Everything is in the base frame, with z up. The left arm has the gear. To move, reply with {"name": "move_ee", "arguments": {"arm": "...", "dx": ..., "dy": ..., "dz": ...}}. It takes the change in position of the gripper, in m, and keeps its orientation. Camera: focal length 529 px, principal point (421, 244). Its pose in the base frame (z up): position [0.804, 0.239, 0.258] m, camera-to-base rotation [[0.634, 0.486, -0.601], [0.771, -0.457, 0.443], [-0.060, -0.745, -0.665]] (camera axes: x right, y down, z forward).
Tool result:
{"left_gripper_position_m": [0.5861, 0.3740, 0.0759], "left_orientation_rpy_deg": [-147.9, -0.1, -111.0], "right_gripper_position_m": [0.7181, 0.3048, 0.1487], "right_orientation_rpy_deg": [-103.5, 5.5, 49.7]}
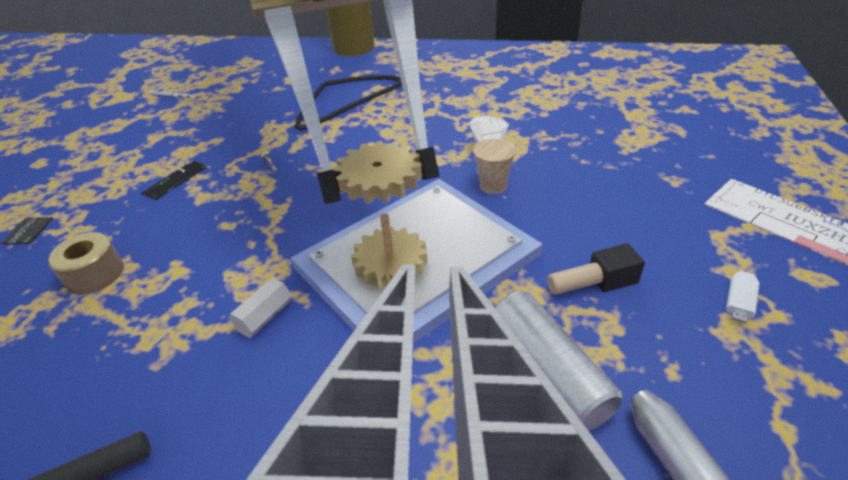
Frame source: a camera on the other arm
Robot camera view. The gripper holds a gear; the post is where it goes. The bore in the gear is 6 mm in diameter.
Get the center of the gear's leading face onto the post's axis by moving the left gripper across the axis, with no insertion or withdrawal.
{"name": "move_ee", "arguments": {"arm": "left", "dx": 0.0000, "dy": 0.0000, "dz": 0.0000}}
